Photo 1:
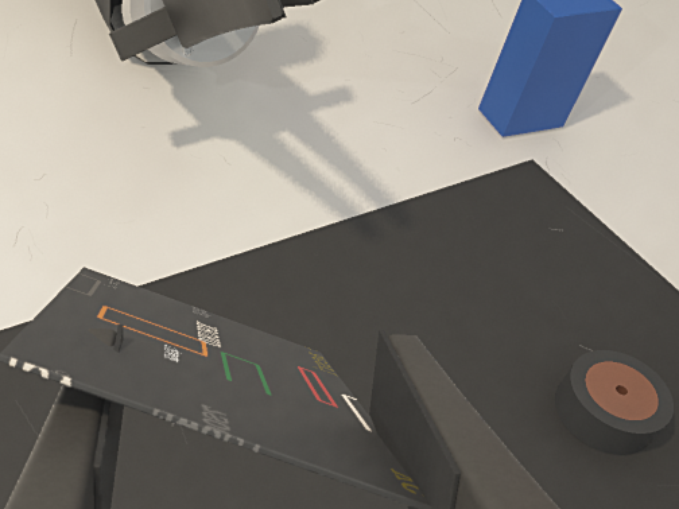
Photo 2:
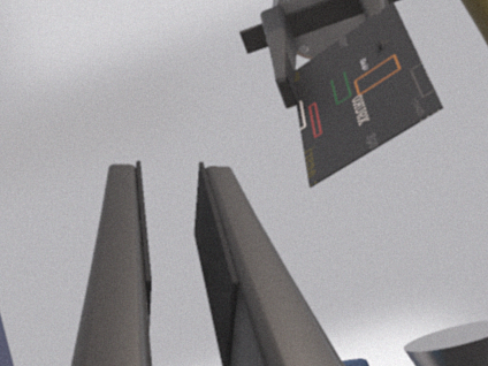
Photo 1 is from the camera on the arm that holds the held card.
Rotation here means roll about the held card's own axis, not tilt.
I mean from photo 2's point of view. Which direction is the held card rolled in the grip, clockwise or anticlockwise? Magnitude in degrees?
Anticlockwise, 19°

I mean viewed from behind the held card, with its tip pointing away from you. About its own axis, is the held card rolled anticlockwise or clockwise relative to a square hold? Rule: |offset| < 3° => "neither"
Clockwise

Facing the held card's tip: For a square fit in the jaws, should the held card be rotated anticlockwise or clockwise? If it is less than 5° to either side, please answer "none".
Clockwise

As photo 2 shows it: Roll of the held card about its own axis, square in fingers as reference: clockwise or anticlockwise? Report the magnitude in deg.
Anticlockwise, 19°
